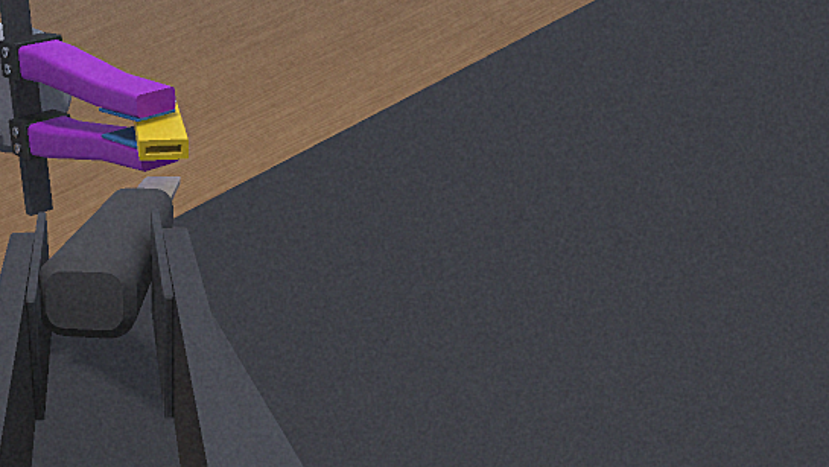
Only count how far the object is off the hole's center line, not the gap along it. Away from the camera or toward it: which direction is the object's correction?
Toward the camera.
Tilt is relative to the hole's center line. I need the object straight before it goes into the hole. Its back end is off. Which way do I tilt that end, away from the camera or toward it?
Away from the camera.
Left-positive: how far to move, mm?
-1.7 mm
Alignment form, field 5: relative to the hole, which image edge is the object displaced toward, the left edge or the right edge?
Left edge
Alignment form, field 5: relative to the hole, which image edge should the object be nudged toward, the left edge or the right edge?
Right edge
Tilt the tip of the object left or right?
Left
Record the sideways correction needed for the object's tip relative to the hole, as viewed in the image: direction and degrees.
Left, 6°
